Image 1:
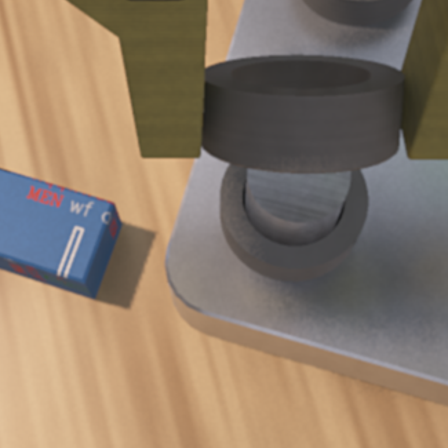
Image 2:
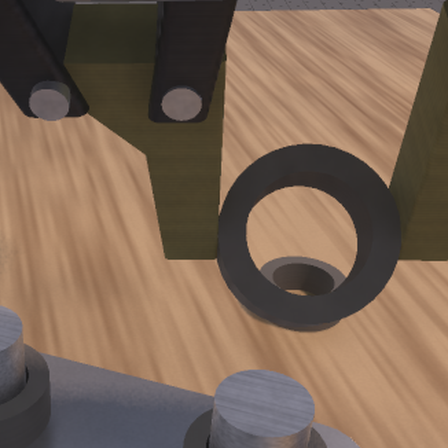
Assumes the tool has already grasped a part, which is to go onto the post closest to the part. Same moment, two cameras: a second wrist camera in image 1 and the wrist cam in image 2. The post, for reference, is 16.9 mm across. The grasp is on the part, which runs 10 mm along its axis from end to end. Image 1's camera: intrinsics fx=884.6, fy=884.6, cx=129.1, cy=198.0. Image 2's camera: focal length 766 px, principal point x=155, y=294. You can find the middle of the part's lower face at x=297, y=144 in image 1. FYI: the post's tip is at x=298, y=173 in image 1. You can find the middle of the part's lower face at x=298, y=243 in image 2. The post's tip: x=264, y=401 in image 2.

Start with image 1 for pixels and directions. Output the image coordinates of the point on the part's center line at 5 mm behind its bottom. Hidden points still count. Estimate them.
x=299, y=107
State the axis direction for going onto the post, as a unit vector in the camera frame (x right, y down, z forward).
[0.10, 0.33, 0.94]
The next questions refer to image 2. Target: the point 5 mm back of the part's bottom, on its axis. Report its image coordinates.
x=304, y=238
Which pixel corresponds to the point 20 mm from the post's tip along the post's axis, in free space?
x=280, y=304
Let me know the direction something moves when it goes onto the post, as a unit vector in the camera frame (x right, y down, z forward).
[-0.04, 0.83, 0.56]
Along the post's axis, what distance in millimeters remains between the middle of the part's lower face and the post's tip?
27.5 mm
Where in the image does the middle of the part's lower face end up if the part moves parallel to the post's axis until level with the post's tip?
x=276, y=378
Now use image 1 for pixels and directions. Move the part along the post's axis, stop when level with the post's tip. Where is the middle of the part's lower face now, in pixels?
x=284, y=209
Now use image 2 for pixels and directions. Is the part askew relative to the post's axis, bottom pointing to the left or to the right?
left
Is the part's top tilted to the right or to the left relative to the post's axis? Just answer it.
right
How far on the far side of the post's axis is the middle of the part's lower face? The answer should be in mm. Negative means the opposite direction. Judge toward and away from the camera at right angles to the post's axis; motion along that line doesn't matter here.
+6.4
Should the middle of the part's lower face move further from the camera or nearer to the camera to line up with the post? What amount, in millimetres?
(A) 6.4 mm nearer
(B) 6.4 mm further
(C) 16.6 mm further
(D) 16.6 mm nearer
A
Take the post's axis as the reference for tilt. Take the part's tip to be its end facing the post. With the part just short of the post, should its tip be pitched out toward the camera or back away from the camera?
Out toward the camera
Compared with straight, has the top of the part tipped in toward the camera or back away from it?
It has tipped 51 degrees in toward the camera.
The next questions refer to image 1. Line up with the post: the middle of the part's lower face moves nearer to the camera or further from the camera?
further
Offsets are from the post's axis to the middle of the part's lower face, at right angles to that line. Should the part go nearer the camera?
No
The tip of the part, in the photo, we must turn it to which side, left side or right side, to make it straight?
left
